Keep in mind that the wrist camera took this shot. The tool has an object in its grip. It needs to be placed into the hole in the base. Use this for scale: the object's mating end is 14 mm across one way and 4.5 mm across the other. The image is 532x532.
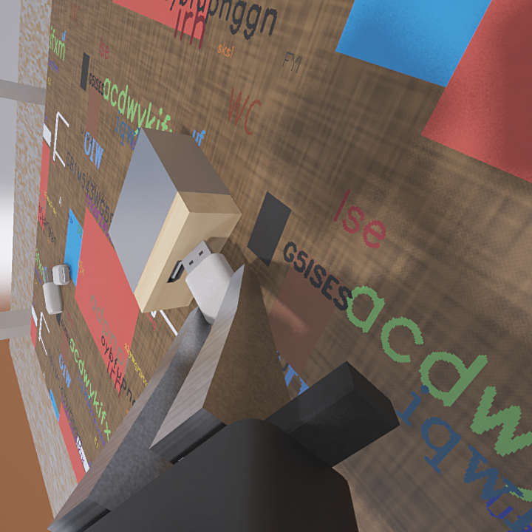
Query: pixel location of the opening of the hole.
[177, 271]

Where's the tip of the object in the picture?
[195, 251]

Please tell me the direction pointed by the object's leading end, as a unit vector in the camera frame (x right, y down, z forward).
[-0.50, -0.76, 0.43]

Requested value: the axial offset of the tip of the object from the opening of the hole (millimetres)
1.7 mm

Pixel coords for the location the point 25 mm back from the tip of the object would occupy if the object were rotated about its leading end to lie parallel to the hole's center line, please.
[220, 298]

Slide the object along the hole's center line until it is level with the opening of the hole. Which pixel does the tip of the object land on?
[193, 248]

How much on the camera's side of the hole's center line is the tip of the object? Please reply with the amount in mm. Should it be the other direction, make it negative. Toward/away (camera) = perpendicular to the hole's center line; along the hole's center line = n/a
10.7

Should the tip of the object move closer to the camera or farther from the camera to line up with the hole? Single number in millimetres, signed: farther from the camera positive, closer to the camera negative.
10.7

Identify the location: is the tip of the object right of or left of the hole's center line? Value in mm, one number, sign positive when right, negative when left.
10.6

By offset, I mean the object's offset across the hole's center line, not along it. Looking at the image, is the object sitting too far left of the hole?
No

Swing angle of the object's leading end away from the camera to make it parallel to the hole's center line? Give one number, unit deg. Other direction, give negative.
2

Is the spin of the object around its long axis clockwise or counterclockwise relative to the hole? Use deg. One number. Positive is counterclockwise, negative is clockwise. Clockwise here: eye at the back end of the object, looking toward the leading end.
-22

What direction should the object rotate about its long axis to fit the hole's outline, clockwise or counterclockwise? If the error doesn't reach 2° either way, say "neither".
Counterclockwise
